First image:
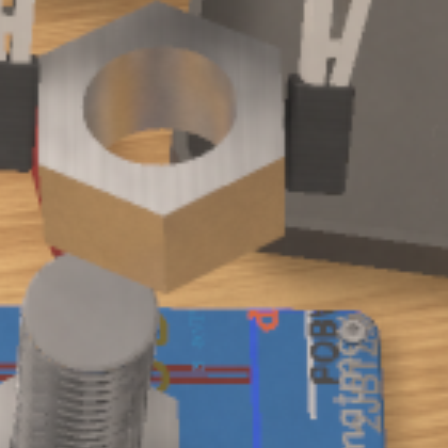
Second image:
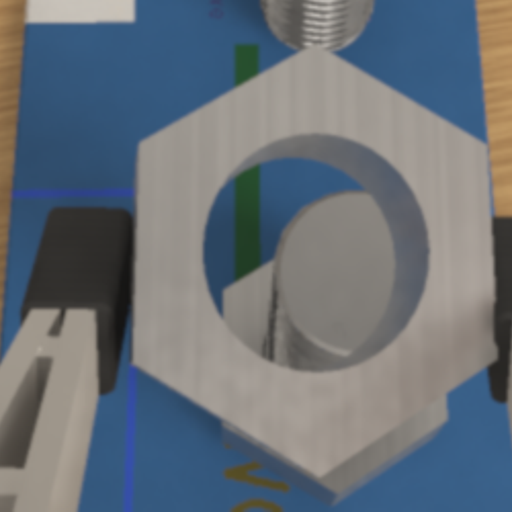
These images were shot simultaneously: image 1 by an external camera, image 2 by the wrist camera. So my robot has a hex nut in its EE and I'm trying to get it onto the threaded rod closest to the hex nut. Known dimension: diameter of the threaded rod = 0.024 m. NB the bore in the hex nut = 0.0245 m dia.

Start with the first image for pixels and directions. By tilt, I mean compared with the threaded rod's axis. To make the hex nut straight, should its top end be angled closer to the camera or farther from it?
It should be angled closer to the camera.
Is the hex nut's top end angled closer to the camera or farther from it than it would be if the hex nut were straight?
It's angled farther from the camera.
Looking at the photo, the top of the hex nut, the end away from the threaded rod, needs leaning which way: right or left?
right
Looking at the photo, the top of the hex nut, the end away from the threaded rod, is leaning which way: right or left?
left
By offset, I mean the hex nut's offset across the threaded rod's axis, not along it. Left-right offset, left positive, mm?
-9 mm
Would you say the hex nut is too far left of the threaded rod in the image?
No
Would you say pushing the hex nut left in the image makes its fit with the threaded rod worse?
No
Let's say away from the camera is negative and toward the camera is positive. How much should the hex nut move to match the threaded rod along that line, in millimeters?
+8 mm
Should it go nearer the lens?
Yes
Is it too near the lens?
No
